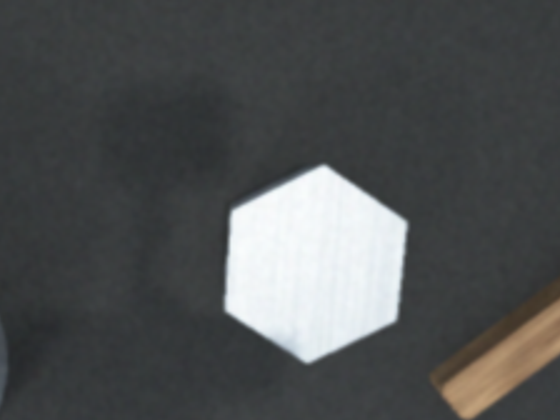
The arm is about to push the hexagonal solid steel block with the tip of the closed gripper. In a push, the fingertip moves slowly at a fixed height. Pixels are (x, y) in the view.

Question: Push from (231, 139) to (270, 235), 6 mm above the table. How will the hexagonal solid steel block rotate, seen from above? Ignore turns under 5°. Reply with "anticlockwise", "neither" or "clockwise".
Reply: anticlockwise
